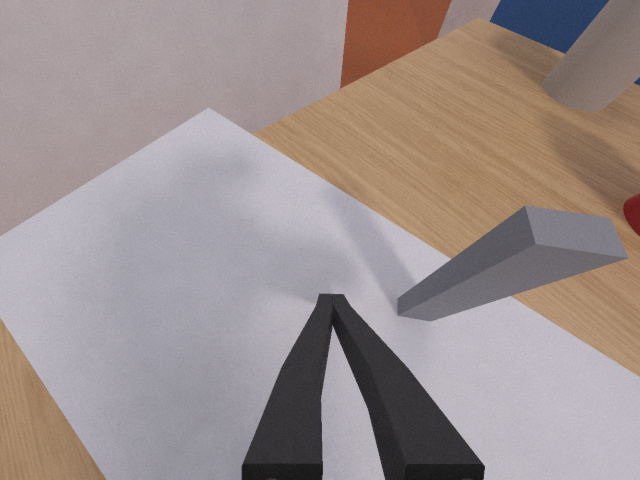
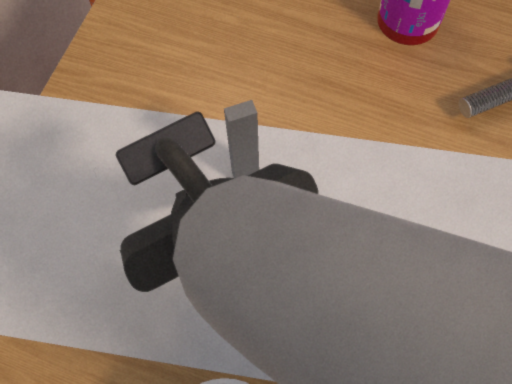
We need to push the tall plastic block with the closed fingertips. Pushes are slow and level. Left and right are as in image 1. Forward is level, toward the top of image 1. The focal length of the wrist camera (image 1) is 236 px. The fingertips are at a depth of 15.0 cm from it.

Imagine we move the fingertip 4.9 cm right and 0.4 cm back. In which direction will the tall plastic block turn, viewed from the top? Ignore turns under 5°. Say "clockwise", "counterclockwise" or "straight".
counterclockwise

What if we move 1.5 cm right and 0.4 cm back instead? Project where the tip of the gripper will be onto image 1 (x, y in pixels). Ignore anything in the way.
(354, 310)

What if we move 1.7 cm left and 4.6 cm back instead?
(301, 387)

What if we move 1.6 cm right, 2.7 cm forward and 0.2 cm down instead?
(353, 265)
